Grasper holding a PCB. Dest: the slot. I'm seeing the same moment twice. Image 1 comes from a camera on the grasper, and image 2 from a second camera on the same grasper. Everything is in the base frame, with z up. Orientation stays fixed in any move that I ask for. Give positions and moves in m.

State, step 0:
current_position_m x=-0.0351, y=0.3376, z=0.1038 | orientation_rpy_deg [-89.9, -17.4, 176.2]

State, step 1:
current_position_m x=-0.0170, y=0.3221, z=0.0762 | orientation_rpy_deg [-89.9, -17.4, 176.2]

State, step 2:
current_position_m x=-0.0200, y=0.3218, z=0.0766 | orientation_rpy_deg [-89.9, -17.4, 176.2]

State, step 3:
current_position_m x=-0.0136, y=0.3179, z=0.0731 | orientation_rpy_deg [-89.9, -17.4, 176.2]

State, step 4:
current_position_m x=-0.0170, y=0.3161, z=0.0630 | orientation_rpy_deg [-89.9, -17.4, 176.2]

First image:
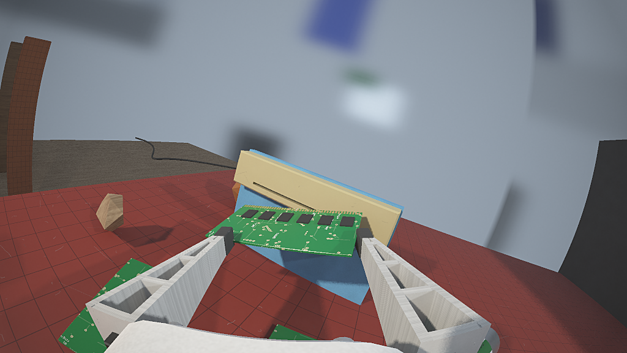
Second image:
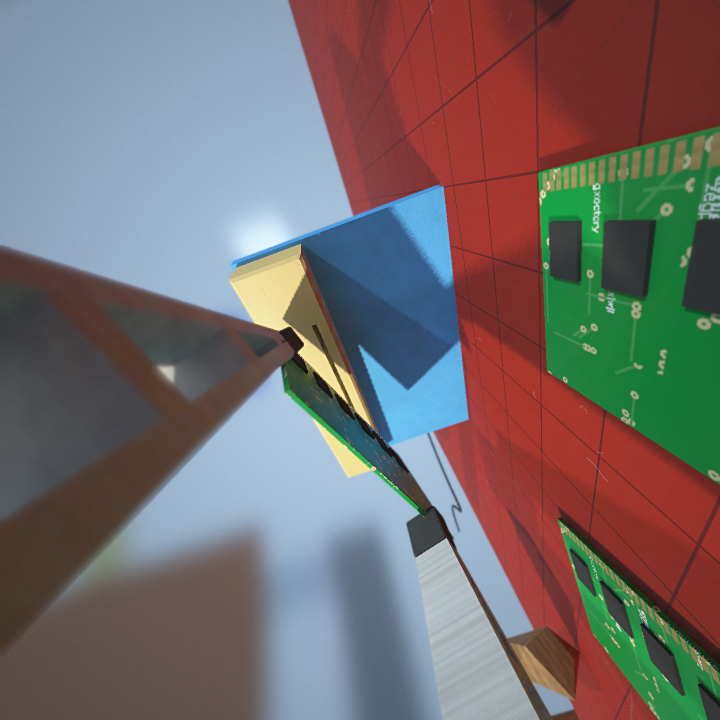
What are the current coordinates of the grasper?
x=-0.0170, y=0.3161, z=0.0630

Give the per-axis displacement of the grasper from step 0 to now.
x=0.0181, y=-0.0215, z=-0.0408

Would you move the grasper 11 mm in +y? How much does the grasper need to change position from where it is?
x=0.0000, y=0.0110, z=0.0000
